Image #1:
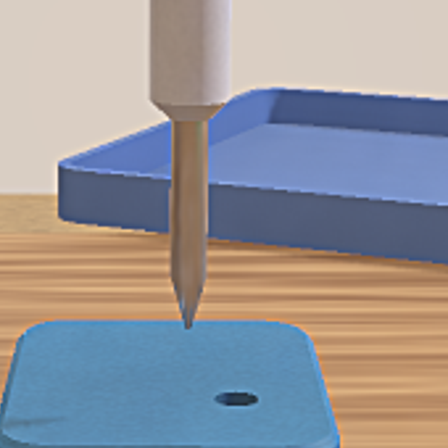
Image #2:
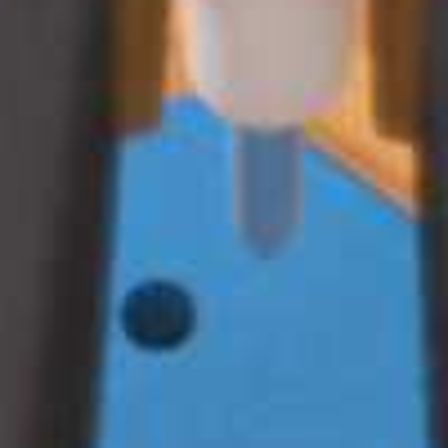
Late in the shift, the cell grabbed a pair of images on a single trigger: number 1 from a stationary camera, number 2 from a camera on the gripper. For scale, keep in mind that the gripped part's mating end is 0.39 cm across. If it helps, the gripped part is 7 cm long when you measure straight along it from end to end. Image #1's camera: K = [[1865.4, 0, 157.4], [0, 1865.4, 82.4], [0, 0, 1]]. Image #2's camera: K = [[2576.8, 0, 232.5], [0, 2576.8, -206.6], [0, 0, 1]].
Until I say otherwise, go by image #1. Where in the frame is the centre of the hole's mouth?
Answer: [236, 399]
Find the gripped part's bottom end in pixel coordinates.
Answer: [188, 329]
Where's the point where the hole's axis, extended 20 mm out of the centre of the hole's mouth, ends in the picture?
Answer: [238, 218]
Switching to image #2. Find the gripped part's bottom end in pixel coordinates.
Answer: [265, 260]
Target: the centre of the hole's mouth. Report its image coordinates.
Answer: [158, 315]
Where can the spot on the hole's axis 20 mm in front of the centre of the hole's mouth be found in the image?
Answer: [148, 167]
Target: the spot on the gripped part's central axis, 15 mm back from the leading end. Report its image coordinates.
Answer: [267, 141]
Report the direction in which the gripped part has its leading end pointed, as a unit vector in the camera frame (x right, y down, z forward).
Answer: [0.00, 0.57, 0.82]
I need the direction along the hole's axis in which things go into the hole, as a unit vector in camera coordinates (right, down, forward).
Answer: [0.00, 0.57, 0.82]
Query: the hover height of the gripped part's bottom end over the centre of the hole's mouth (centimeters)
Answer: 0.89
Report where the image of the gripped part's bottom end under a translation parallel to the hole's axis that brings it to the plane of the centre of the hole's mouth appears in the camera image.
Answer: [264, 321]
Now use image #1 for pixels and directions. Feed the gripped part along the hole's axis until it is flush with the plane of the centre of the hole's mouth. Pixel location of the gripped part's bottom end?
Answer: [187, 410]
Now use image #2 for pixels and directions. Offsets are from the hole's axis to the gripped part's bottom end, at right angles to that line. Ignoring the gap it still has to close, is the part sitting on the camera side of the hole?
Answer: Yes
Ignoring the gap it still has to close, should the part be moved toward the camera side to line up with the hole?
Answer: No
